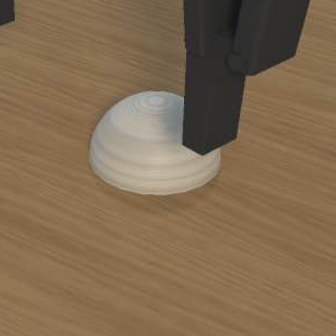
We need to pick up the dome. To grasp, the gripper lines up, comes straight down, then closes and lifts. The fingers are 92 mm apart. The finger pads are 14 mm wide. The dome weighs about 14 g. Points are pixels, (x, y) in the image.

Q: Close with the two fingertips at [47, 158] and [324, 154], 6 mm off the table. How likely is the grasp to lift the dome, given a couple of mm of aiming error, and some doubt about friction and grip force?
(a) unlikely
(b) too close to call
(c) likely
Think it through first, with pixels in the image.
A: Way in: clear.
The fingers overlap it by 17 mm from their tips.
Width at the pads: 42 mm
Once gripped, the pads press on it about 15° from head-on.
Weight: about 14 g
Center of mass: [155, 136], 8 mm horizontally from the middle of where it's gripped
The pads can hold that.
Answer: c
